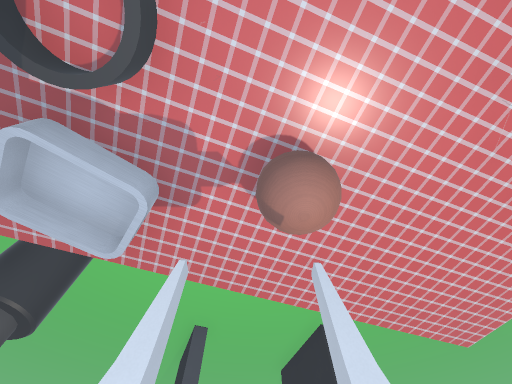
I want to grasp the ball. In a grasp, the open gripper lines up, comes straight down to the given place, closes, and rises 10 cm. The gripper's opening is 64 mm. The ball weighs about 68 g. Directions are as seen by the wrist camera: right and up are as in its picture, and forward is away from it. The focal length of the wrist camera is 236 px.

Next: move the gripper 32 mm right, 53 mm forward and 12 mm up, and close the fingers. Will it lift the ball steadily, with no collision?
No
